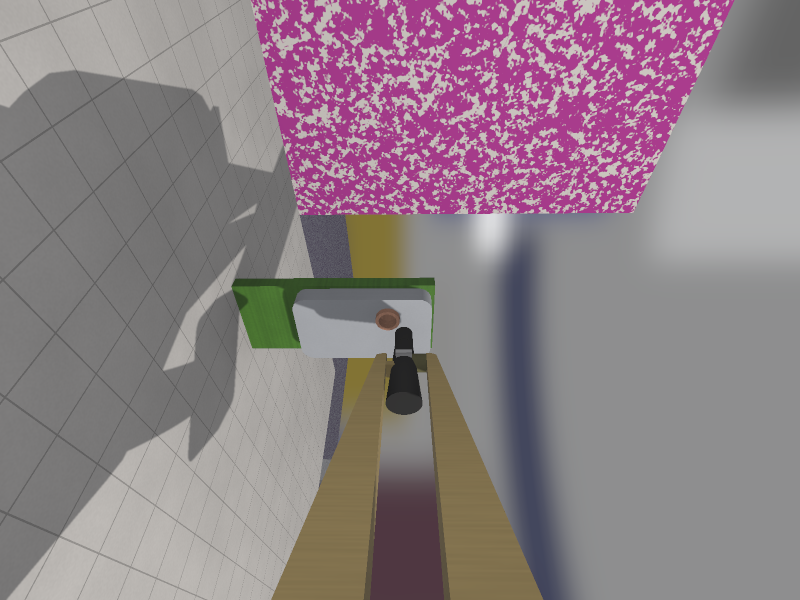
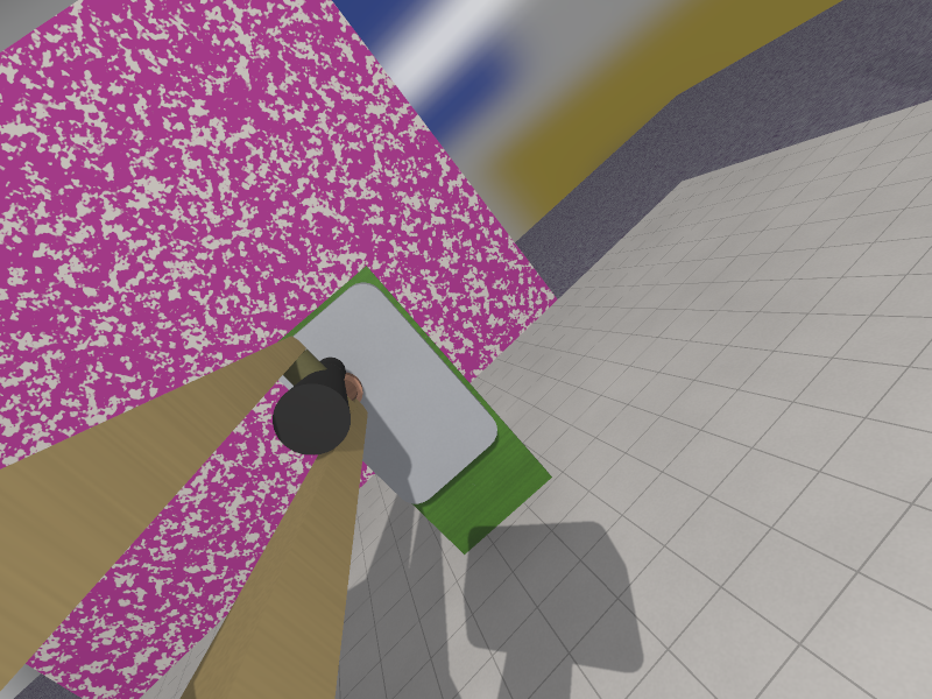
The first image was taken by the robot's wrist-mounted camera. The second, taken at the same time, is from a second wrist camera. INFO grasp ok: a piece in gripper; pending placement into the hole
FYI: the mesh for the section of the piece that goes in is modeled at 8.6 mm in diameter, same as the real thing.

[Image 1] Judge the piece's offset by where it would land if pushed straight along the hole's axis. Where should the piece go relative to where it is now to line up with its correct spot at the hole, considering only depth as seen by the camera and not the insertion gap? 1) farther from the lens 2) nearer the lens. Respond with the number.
2
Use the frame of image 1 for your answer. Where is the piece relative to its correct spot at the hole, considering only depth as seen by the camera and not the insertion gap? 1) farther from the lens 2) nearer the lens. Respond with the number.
1
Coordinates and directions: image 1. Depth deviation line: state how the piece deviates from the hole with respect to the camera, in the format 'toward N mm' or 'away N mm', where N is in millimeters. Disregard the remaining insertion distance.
away 2.9 mm
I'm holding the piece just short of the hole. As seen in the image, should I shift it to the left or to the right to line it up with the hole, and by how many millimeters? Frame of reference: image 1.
To the left, 8.2 mm
